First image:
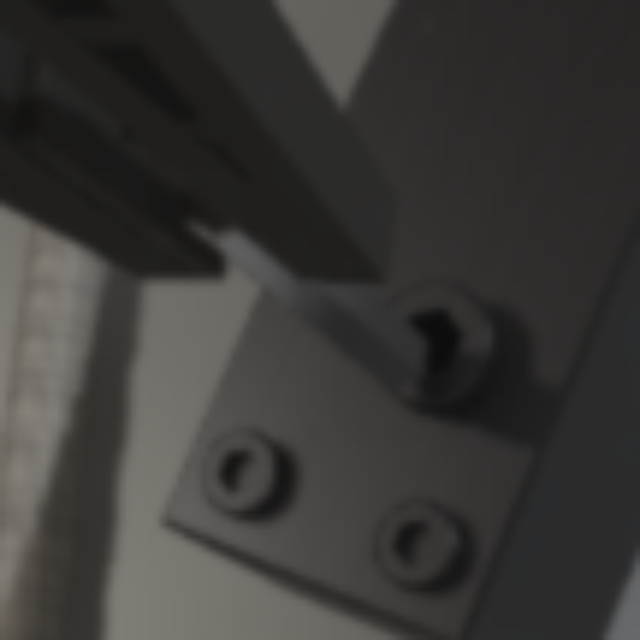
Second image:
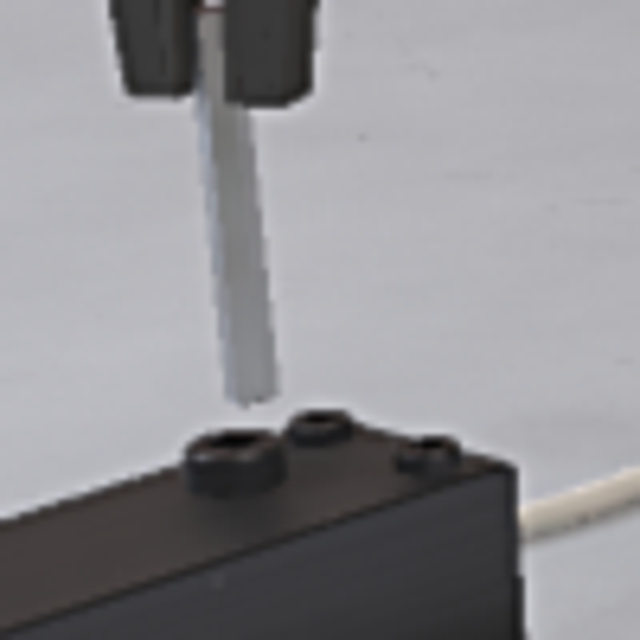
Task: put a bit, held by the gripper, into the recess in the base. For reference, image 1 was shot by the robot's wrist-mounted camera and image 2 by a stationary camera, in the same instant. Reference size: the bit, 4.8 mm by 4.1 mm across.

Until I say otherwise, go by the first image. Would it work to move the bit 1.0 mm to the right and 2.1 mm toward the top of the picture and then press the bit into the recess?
No. Swing the bit's back end 3° to the left, pivoting on its tip. Turn it 18° clockwise, as seen from its back end. Then make that move, and slide it straight in.
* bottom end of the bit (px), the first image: (397, 358)
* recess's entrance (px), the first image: (429, 341)
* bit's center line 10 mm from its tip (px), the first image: (352, 319)
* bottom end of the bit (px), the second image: (253, 399)
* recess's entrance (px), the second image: (233, 441)
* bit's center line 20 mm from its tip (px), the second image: (230, 177)
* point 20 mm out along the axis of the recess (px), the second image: (219, 220)
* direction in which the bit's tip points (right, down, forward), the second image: [0.09, 0.99, 0.09]
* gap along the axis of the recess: 3.3 mm
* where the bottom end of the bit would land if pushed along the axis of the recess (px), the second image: (255, 435)
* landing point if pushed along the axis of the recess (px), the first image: (413, 370)

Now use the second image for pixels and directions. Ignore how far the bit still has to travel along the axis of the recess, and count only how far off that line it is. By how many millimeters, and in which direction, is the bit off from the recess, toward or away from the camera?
1.2 mm away from the camera

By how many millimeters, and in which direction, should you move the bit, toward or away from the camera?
1.2 mm toward the camera
